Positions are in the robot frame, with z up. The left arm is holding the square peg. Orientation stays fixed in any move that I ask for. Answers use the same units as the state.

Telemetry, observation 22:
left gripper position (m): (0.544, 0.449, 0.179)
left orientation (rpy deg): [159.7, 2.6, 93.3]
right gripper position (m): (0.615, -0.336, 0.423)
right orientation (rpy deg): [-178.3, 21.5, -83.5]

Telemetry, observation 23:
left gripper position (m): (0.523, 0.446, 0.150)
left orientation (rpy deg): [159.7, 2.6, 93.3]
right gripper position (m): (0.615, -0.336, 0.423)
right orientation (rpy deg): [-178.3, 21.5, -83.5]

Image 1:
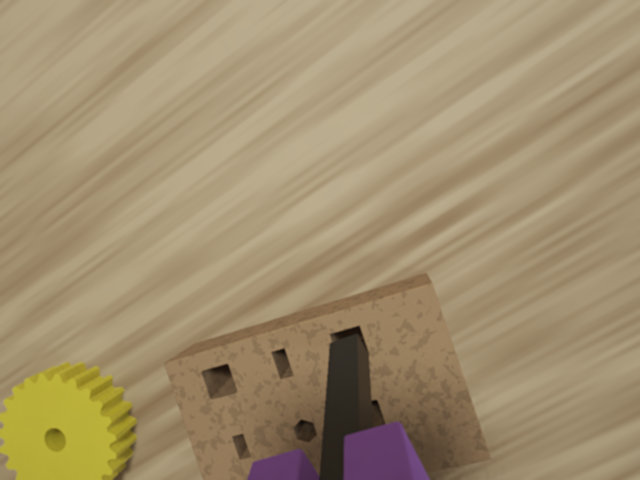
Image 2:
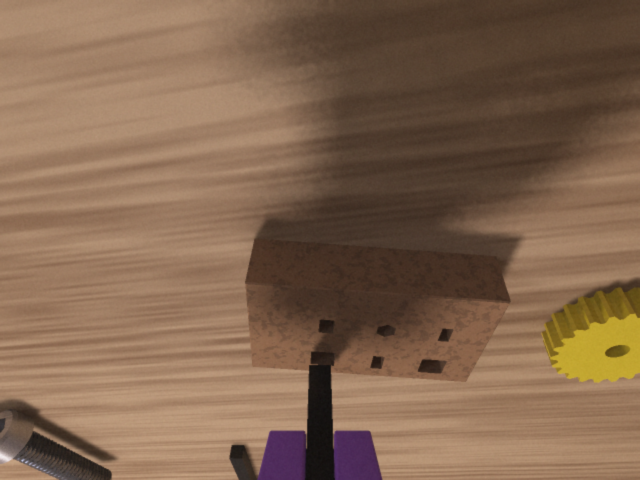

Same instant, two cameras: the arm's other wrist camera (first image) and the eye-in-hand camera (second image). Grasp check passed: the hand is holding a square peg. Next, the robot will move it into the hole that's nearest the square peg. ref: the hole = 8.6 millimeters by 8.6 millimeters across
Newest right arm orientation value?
[-178.3, 21.5, -83.5]

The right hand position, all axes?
(0.615, -0.336, 0.423)

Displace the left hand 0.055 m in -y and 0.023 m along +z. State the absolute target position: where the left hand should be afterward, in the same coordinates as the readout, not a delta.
(0.523, 0.391, 0.173)

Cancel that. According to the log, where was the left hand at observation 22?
(0.544, 0.449, 0.179)
